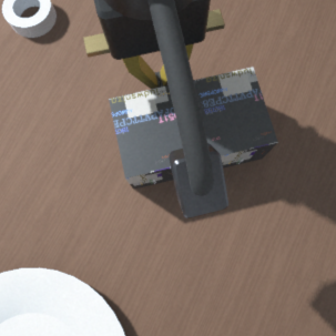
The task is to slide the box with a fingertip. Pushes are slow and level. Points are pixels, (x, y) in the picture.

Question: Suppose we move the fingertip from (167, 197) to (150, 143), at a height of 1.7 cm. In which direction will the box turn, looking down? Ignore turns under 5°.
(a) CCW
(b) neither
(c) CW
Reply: c
